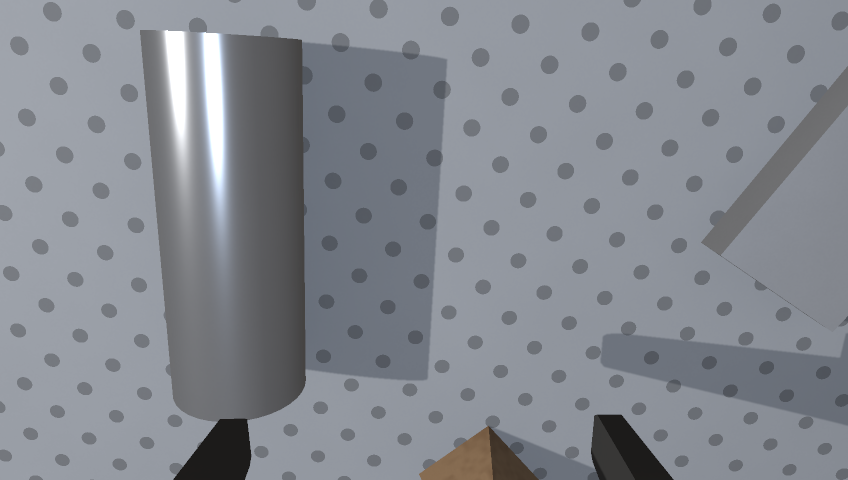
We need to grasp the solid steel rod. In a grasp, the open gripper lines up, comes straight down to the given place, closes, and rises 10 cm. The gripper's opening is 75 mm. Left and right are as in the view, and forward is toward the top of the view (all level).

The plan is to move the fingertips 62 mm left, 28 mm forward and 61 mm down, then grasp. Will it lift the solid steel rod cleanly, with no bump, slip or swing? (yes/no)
yes

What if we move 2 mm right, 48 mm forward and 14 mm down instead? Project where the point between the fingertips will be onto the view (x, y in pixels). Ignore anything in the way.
(431, 208)

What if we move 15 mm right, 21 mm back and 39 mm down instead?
(470, 414)

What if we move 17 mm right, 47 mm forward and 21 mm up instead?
(528, 267)

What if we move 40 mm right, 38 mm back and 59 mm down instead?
(538, 422)
